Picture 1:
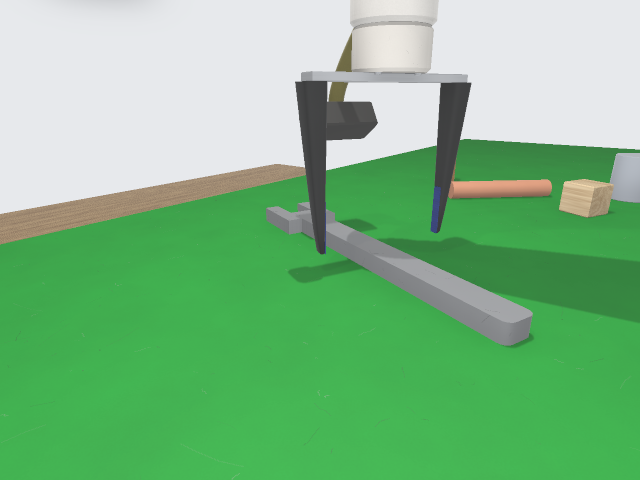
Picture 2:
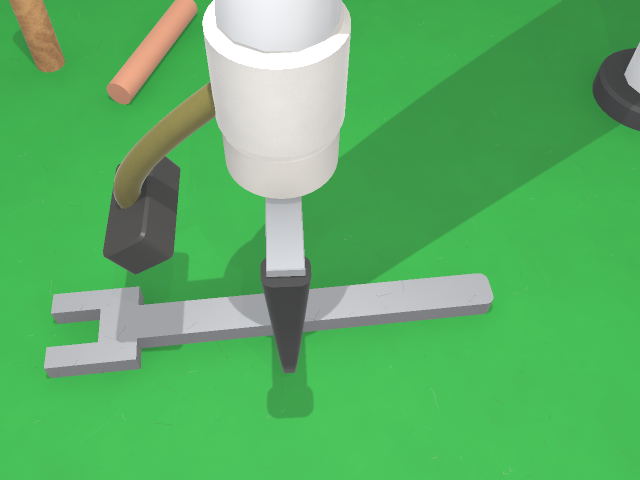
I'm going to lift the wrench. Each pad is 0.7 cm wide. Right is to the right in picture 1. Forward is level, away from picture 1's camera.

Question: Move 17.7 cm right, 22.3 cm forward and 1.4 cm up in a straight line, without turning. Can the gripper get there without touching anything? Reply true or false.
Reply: true
